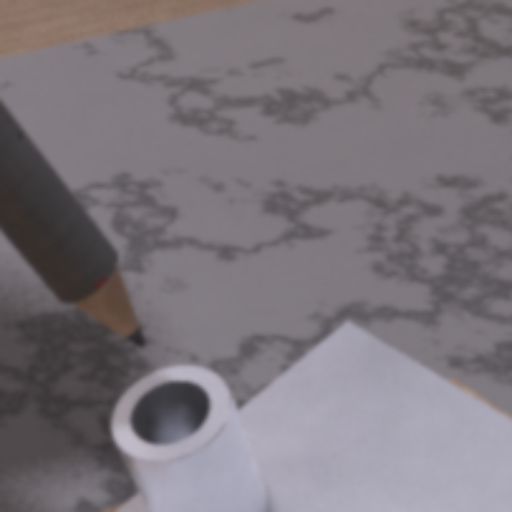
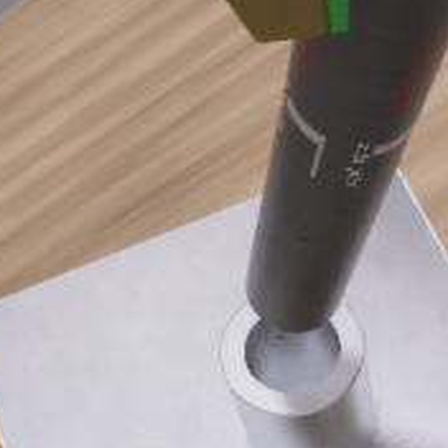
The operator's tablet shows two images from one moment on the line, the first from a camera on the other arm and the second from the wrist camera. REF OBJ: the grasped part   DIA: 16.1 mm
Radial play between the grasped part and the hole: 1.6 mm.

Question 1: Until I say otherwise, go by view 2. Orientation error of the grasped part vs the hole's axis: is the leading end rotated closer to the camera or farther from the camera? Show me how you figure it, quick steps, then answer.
Leading end at (279, 334)
50 mm back along its center line: (313, 223)
If it were straight, that would be at (237, 180)
The difference has a component of 53.3 px closer to the camera
At about 5.8 px/mm, that's 53.3 / 5.8 = 9.2 mm
Its back end leans asin(9.2 / 50) = 11° that way, so its leading end points farther from the camera
=> Farther
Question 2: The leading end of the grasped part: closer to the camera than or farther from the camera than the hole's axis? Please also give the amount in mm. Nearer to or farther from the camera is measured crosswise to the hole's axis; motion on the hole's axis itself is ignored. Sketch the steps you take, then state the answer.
View 2: leading end at (279, 334), hole at (292, 348)
View 1: leading end at (143, 344), hole at (169, 412)
Let g be the gap along the axis, d the offset away from view 2's camera, and s the offset to the right in view 2
s ≈ -1.6 mm
In view 2 it looks 3.1 mm out along the axis: 0.45 g + 0.89 d + 0.01 s = 3.1
In view 1 it looks 16.7 mm out along the axis: 0.67 g - 0.73 d - 0.16 s = 16.7
Solving: g = 18.3 mm, d = -5.7 mm
=> Closer, 5.7 mm
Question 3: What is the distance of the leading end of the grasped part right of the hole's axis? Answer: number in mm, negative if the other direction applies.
-1.6
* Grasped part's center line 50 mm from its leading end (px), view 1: (19, 191)
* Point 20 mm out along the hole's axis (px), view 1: (147, 358)
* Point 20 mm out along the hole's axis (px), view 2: (279, 301)
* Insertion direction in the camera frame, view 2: [0.00, 0.41, 0.91]
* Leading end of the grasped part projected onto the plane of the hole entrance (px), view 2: (291, 376)
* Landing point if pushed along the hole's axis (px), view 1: (163, 394)
